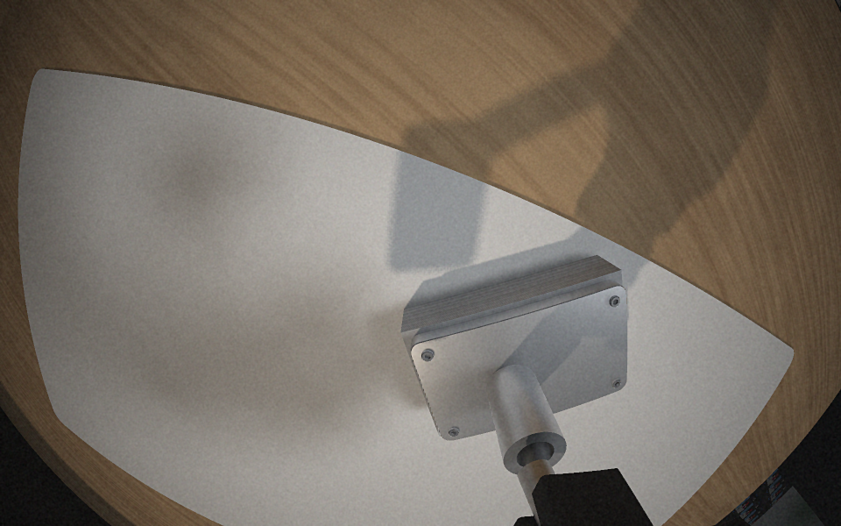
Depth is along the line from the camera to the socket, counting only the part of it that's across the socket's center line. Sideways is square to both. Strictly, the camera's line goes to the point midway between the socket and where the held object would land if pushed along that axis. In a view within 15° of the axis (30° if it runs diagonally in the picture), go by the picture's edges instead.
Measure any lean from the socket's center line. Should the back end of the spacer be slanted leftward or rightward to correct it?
It should be slanted leftward.
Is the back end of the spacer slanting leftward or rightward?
It slants rightward.
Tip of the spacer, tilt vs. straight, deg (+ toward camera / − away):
7°
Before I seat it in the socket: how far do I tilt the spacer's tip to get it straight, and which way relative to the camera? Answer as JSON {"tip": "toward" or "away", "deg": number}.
{"tip": "away", "deg": 7}
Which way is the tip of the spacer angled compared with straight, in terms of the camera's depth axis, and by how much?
Toward the camera, 7°
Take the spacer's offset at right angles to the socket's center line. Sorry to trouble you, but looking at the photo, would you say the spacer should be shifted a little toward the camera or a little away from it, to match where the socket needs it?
away
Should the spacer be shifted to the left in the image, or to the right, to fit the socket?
It should be shifted to the right.
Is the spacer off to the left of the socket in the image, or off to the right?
It's off to the left.
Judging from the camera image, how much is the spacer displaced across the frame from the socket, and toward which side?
1.7 mm toward the left
